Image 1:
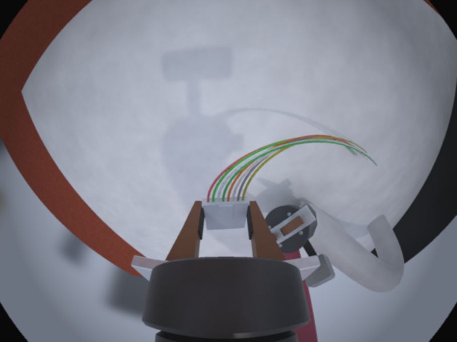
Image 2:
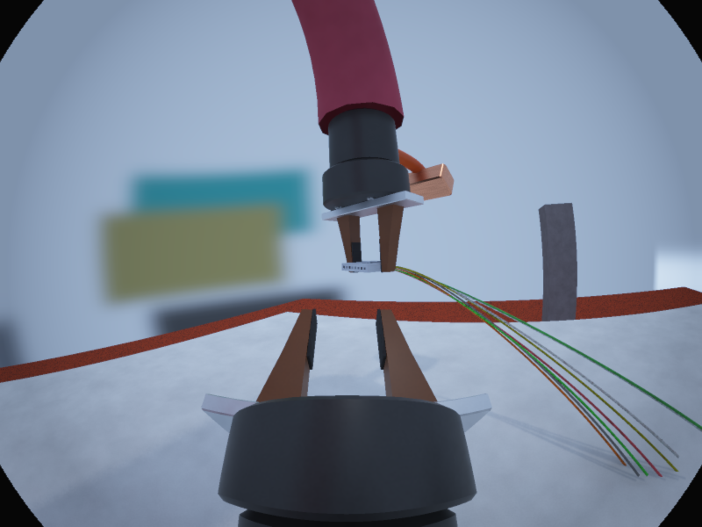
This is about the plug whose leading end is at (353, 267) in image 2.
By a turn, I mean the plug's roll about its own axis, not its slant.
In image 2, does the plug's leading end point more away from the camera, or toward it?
toward

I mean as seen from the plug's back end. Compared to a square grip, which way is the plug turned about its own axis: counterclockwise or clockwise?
counterclockwise

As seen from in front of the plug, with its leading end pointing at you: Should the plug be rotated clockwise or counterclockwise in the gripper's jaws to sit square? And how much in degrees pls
counterclockwise, 4 degrees

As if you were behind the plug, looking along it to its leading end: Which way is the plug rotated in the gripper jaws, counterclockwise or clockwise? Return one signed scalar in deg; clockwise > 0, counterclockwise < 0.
-4
